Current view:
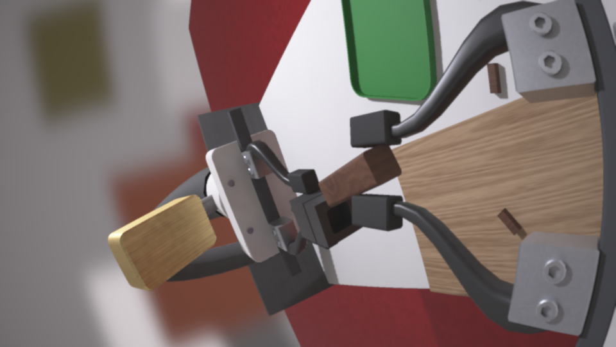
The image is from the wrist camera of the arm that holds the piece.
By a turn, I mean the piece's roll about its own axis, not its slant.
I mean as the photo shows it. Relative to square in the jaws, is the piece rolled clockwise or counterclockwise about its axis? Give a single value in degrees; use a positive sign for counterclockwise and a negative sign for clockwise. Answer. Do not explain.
19
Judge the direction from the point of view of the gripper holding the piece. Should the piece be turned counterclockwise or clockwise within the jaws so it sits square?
clockwise
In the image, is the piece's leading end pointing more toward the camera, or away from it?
away
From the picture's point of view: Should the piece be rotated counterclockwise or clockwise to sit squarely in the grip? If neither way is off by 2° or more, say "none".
clockwise
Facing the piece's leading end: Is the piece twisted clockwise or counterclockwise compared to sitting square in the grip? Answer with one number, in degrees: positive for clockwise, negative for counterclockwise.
19
